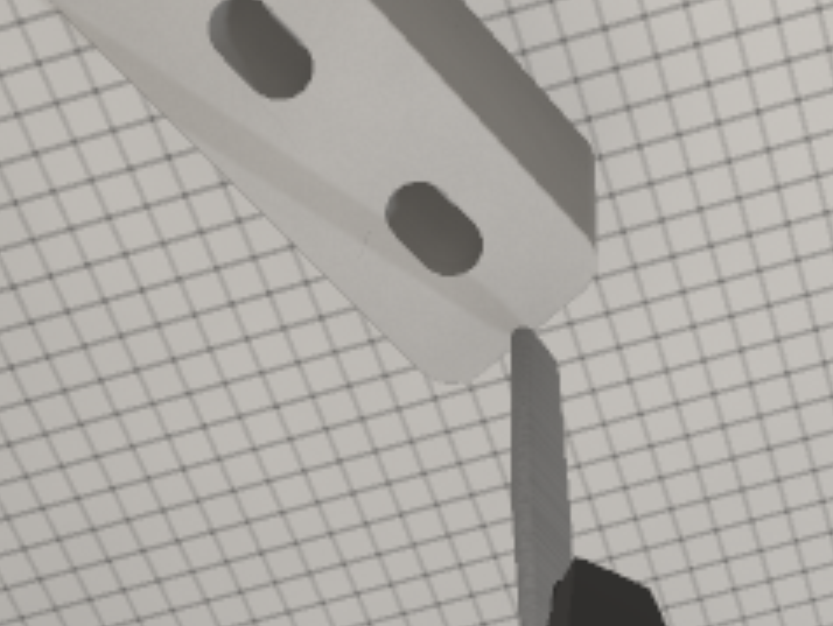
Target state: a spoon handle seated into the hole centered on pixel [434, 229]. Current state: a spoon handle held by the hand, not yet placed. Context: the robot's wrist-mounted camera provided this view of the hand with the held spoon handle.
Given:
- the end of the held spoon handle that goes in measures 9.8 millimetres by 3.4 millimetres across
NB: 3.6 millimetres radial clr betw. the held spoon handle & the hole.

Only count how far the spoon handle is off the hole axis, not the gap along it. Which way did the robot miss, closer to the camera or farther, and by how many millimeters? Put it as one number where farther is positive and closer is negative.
+14.6 mm
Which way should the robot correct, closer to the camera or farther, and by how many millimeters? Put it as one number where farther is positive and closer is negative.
-14.6 mm
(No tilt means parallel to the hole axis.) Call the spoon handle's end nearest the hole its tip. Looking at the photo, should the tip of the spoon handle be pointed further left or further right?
It should be pointed further right.
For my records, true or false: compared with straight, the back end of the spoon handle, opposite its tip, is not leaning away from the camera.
True
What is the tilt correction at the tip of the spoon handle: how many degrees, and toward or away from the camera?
3° toward the camera
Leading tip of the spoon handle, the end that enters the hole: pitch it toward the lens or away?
Toward the lens
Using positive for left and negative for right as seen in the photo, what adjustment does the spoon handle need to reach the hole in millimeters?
+18.7 mm
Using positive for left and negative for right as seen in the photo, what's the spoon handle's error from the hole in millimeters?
-18.7 mm
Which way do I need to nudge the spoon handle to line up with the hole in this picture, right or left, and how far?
Left, 18.7 mm
